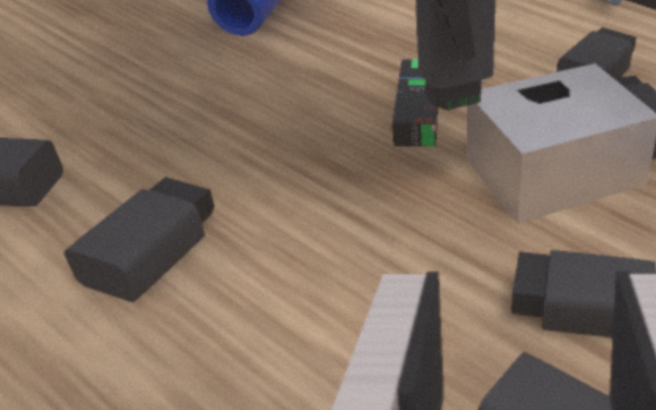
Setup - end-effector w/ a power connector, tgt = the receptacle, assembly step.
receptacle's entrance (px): (546, 92)
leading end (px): (456, 98)
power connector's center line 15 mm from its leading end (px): (456, 63)
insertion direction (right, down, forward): [-0.04, 0.77, 0.64]
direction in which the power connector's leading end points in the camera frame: [-0.04, 0.77, 0.64]
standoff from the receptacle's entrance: 6.4 mm
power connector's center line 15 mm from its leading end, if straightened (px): (456, 63)
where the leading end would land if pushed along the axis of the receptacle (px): (456, 112)
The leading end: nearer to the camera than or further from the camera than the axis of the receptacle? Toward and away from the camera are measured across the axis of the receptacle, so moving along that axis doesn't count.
nearer
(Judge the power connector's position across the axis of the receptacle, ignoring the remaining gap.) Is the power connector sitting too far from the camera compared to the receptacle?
No
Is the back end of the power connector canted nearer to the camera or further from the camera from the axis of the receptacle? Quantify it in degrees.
0 deg
